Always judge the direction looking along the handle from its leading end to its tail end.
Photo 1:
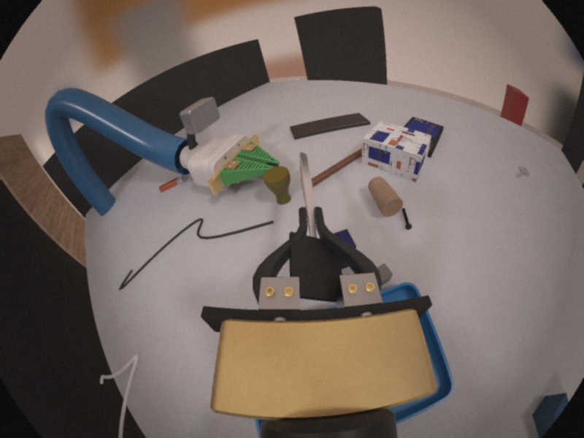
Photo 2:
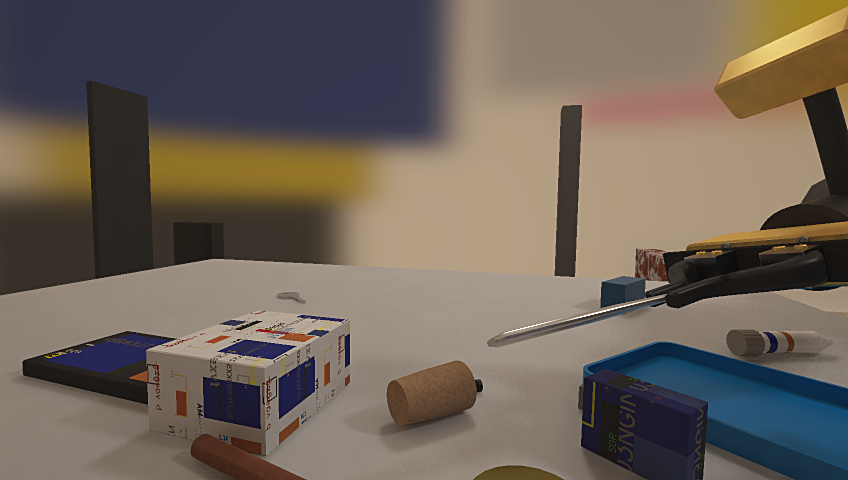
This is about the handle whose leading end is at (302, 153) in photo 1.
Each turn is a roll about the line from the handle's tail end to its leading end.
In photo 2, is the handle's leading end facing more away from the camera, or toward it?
toward
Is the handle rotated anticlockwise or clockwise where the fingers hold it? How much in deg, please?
23° anticlockwise
